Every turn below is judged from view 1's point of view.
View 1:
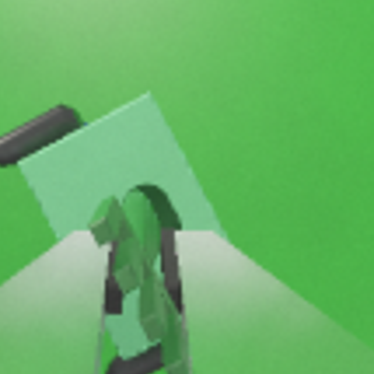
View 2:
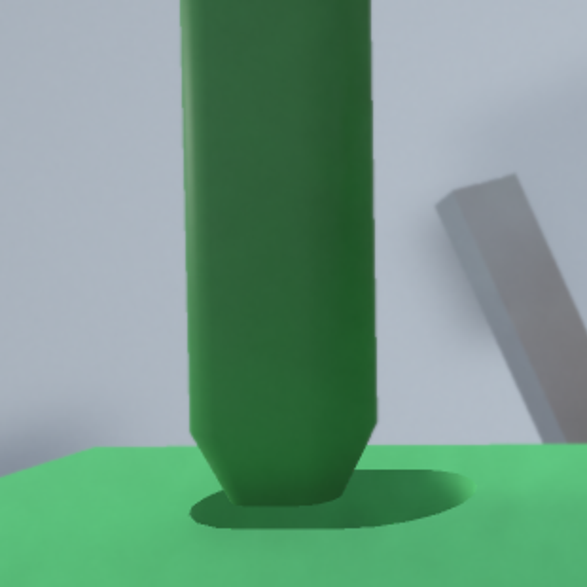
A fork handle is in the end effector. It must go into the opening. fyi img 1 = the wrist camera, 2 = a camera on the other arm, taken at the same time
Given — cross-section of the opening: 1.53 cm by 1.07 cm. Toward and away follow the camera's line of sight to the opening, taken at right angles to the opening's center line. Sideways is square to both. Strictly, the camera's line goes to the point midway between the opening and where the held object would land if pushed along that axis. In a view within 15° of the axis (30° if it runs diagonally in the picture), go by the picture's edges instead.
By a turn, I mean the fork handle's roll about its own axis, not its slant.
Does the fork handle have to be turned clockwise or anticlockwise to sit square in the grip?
Clockwise
